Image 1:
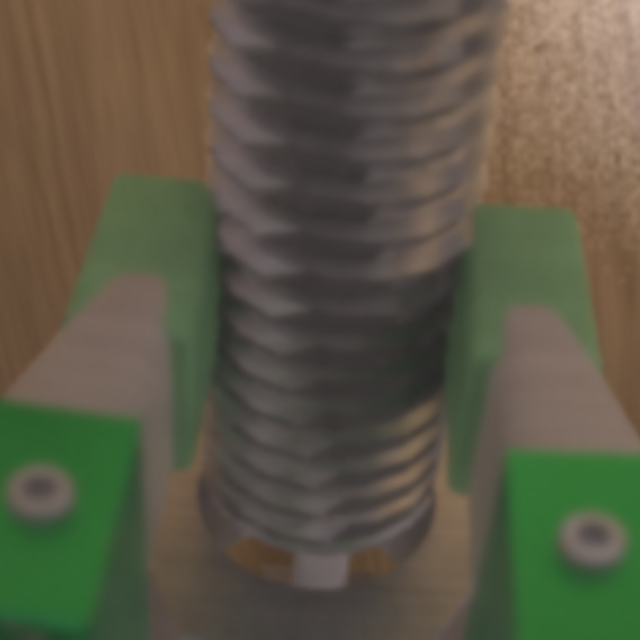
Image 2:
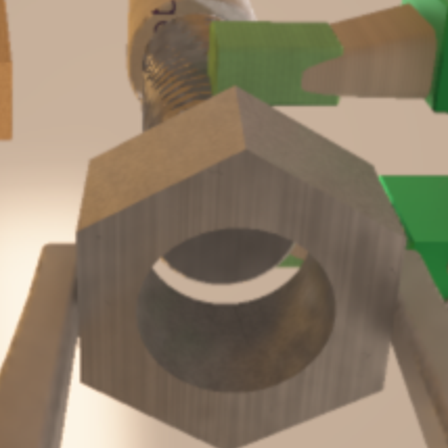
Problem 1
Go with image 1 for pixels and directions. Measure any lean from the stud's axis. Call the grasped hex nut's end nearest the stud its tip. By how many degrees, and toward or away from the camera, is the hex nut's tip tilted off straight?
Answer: 2 degrees, toward the camera.
